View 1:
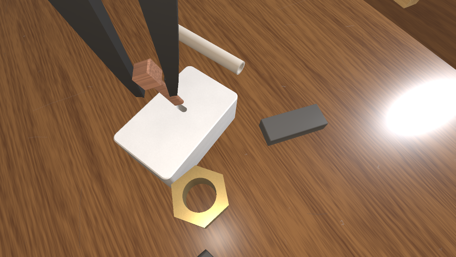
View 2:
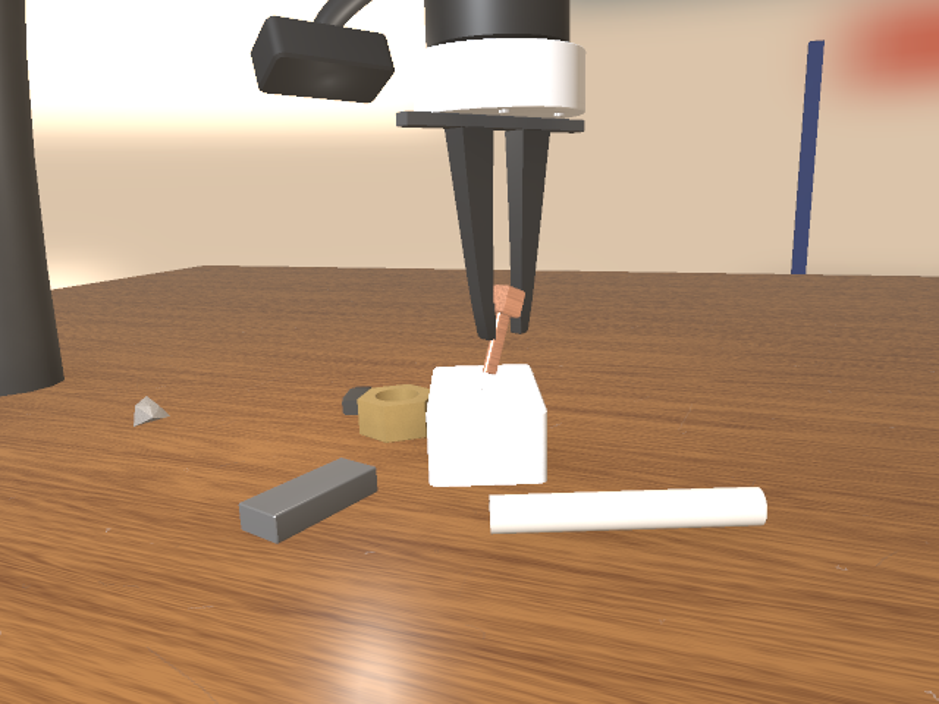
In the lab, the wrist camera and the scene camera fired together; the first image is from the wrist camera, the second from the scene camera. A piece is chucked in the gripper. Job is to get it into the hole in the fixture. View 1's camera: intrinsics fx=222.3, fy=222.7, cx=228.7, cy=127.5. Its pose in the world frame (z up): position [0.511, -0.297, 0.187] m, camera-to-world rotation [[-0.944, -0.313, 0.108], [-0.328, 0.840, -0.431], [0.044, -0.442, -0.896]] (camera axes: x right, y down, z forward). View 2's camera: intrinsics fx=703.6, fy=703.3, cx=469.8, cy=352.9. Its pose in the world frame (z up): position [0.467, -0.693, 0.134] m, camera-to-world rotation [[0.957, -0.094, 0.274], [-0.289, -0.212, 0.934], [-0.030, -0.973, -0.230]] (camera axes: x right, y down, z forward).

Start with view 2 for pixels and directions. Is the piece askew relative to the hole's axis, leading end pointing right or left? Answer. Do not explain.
left

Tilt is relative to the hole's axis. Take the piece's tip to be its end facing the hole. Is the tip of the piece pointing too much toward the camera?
Yes

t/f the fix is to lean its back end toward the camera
true

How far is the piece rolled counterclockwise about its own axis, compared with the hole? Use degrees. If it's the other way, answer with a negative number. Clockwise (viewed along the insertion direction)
39.4

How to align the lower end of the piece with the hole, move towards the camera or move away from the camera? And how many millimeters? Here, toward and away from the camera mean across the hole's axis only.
0.8 mm towards
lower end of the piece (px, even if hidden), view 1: [179, 103]
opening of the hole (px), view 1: [181, 108]
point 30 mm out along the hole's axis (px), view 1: [174, 84]
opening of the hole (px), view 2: [489, 389]
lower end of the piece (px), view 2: [489, 373]
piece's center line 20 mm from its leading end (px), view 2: [498, 334]
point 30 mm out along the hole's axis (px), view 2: [488, 330]
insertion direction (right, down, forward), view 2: [0.03, 0.97, 0.23]
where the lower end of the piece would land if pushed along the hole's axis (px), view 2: [489, 389]
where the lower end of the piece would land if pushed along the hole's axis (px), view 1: [180, 108]
